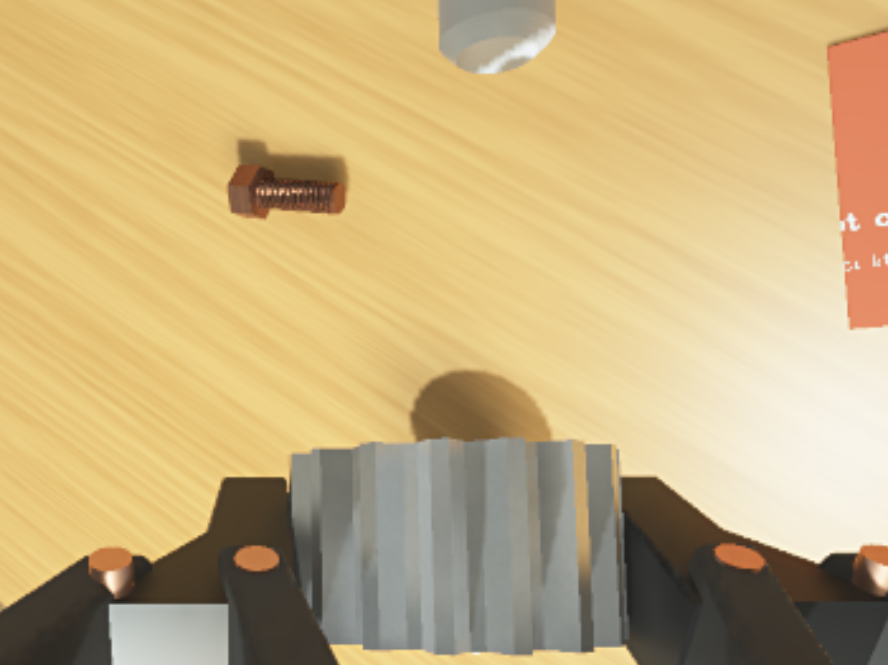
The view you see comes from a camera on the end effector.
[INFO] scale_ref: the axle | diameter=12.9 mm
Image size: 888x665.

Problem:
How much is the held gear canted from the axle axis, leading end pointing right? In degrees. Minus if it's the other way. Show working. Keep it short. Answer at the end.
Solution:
Leading end at (445, 455)
20 mm back along its center line: (450, 616)
If it were straight, that would be at (447, 615)
The difference has a component of 3.0 px right
At about 8.34 px/mm, that's 3.0 / 8.34 = 0.4 mm
Its back end leans asin(0.4 / 20) = 1° that way, so its leading end points left
Final answer: -1
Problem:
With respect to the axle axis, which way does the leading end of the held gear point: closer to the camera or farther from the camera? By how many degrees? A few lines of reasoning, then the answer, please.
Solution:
If it were straight, the held gear would be seen about 89° from end-on
It's seen about 85° from end-on
Its back end leans 89 - 85 = 4° closer to the camera, so its leading end points farther from the camera
Final answer: farther, 4 deg
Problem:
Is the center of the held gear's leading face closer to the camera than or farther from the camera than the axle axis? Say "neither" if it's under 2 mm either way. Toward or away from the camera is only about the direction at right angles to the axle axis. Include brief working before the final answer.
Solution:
Leading end at (445, 455), axle at (496, 56)
Gap along the axis ≈ 45.8 mm
Pushed straight on, it lands at (441, 96)
Its miss has a component of 32.7 px farther from the camera
Scale that way ≈ 3.66 px/mm
Offset = 32.7 / 3.66 = 8.9 mm
Final answer: farther
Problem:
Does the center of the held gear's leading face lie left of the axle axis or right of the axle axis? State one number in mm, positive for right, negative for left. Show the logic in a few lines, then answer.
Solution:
Leading end at (445, 455), axle at (496, 56)
Gap along the axis ≈ 45.8 mm
Pushed straight on, it lands at (441, 96)
Its miss has a component of 56.1 px left
Scale that way ≈ 8.65 px/mm
Offset = 56.1 / 8.65 = 6.5 mm
Final answer: -6.5
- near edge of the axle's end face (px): (497, 37)
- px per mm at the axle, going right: 9.2
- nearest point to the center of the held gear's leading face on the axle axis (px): (502, 452)
